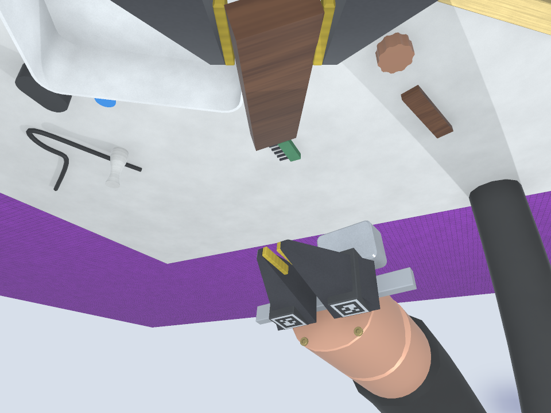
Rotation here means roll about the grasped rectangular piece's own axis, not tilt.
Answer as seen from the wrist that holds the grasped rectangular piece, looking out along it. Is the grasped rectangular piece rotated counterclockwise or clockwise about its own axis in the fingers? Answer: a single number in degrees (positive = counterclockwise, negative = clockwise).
19

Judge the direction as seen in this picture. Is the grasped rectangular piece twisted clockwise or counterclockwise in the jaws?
counterclockwise

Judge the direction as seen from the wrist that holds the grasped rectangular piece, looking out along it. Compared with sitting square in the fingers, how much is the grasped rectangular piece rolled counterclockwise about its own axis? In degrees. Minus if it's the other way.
19

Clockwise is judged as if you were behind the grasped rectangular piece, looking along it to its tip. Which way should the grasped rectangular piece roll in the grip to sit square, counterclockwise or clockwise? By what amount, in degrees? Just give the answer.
clockwise, 19°
